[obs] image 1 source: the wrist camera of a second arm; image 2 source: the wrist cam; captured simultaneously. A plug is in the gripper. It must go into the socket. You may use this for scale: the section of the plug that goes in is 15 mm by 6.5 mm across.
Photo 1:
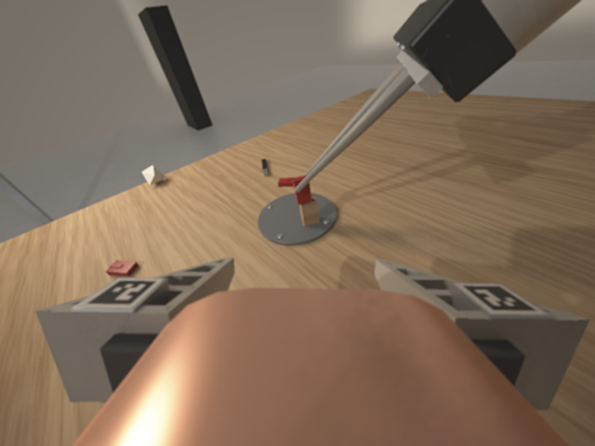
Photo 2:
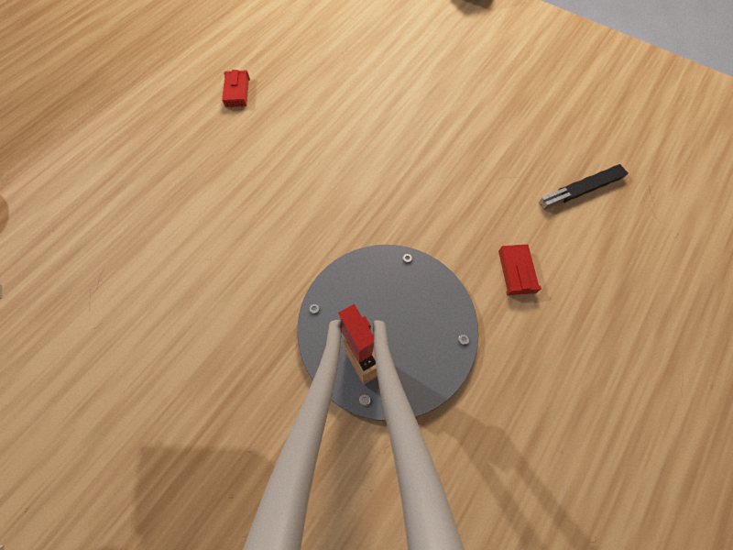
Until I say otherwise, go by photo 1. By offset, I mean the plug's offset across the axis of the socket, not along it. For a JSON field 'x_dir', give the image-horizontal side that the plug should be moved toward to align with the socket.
right

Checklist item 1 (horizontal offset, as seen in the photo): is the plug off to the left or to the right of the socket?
Left

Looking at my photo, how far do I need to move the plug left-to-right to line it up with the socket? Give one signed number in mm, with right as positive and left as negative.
+4 mm

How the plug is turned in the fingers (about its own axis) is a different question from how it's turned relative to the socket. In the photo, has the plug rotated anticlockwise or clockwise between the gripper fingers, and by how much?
It has rotated 30.5° anticlockwise between the fingers.

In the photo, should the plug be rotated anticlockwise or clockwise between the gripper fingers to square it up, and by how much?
It should be rotated 30.5° clockwise between the fingers.

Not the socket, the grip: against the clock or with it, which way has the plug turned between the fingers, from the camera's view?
against

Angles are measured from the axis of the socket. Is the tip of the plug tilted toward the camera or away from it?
toward

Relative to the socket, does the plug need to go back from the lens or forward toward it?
Back from the lens, 1 mm.

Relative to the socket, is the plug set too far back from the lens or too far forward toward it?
Too far forward toward the lens, 1 mm.

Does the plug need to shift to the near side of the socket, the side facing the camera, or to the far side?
far
